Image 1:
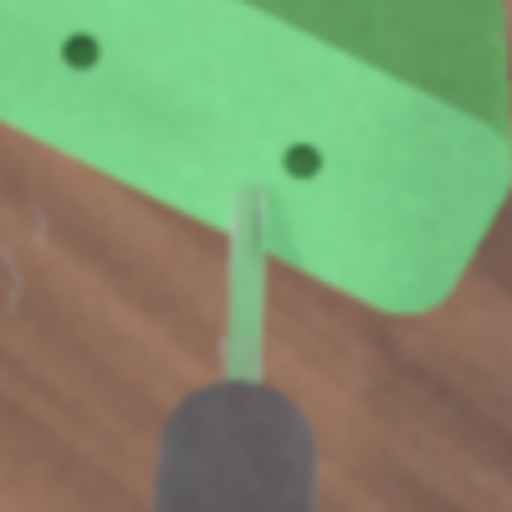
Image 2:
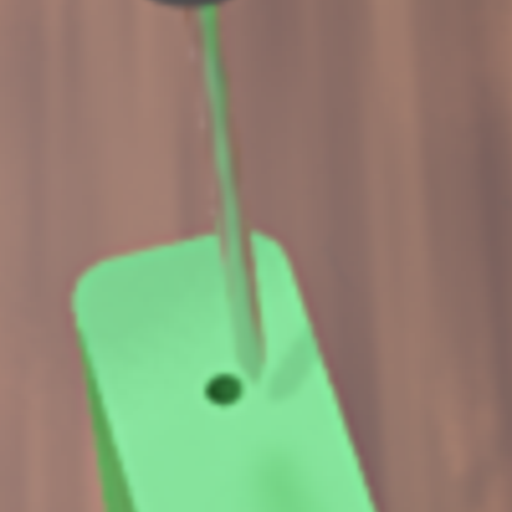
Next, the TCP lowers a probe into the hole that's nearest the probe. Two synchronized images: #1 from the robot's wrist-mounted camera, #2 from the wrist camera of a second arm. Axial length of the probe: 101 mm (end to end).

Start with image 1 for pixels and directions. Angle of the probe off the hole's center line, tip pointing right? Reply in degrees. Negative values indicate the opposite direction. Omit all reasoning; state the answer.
-3
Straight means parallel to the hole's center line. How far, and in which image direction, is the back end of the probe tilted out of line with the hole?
3° to the right
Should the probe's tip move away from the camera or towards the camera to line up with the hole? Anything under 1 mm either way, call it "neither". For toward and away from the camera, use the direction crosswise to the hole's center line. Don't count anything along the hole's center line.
neither
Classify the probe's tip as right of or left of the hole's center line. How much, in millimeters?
left, 3 mm
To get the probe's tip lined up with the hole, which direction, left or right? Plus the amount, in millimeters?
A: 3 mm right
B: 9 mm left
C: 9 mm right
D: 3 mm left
A
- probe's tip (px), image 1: (250, 181)
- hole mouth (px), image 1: (302, 161)
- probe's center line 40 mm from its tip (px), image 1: (237, 453)
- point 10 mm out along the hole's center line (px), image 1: (294, 217)
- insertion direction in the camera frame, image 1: [0.08, -0.29, 0.95]
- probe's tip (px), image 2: (255, 385)
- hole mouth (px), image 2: (224, 390)
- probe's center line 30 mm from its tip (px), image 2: (211, 73)
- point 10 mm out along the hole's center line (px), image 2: (215, 298)
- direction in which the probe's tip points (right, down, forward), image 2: [0.04, 0.57, 0.82]
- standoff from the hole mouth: 4 mm
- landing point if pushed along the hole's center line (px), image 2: (258, 417)
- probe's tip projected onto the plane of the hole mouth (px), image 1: (253, 162)
